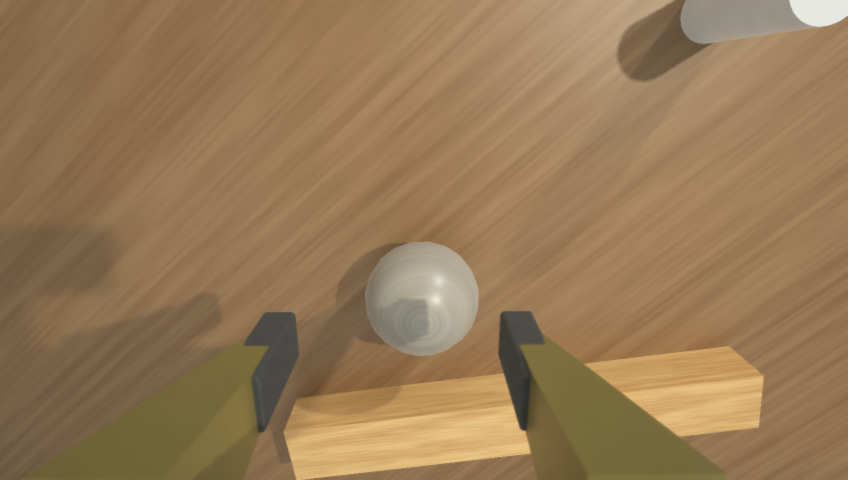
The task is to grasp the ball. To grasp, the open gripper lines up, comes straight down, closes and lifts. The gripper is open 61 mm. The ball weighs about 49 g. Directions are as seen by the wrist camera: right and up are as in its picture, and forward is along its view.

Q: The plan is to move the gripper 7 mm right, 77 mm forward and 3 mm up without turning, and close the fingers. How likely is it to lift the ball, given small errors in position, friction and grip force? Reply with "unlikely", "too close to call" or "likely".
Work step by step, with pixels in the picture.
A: Open fingertips: (356, 296) and (487, 295)
Their height above the table: 33 mm
Way in: clear.
The fingers overlap it by 21 mm from their tips.
Width at the pads: 51 mm
Once gripped, the pads press on it about 10° from head-on.
Weight: about 49 g
Center of mass: (422, 297), 4 mm horizontally from the middle of where it's gripped
The pads can hold that.
Answer: likely

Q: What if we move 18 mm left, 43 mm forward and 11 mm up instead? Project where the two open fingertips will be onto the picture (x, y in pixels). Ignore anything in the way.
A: (281, 285) and (436, 284)

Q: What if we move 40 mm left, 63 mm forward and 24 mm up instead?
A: (243, 249) and (383, 249)

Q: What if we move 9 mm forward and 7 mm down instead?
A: (305, 350) and (494, 349)

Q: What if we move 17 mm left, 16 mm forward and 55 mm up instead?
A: (259, 163) and (440, 162)

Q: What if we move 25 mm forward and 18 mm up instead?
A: (316, 270) and (487, 269)

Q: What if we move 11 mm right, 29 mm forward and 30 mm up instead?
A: (349, 237) and (517, 236)

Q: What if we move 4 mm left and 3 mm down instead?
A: (284, 344) and (485, 343)

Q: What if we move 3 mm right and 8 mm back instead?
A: (302, 340) and (514, 339)
